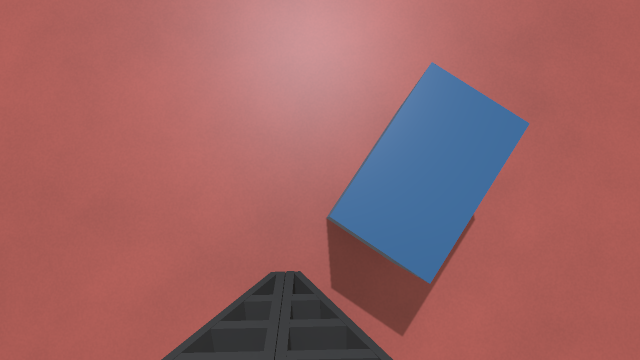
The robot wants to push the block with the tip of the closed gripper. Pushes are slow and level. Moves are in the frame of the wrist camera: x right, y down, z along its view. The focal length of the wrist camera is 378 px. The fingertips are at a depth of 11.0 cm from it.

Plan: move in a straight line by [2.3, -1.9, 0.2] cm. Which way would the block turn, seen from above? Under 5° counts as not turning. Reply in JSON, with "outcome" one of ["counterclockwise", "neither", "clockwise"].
{"outcome": "neither"}
